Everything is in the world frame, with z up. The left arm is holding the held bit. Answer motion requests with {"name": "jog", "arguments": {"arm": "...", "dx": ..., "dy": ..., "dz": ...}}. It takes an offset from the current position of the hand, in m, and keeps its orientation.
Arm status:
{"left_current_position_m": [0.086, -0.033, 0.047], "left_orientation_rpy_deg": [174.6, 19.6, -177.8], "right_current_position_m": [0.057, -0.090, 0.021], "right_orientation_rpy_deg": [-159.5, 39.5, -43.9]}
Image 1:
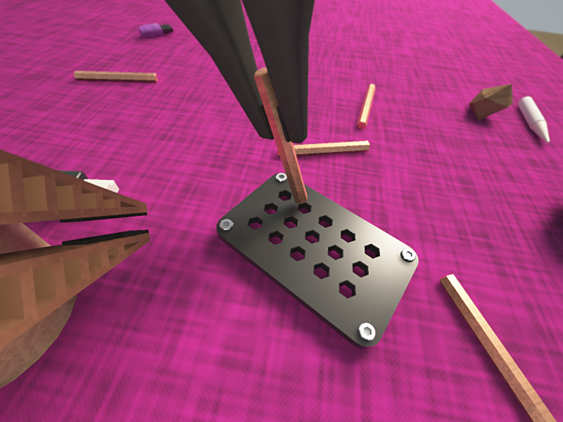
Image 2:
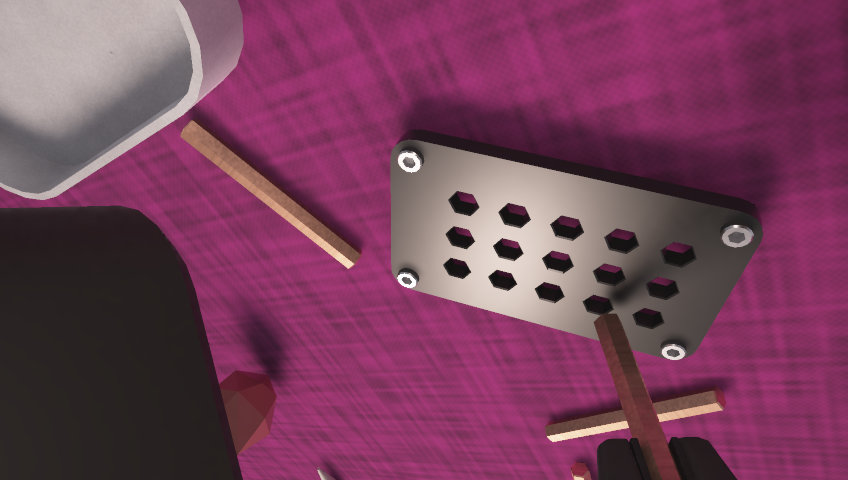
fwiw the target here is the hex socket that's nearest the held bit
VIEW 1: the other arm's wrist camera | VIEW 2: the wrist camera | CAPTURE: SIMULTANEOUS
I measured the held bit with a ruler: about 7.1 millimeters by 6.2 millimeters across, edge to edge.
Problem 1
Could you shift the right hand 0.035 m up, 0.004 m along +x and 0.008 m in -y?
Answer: {"name": "jog", "arguments": {"arm": "right", "dx": 0.004, "dy": -0.008, "dz": 0.035}}
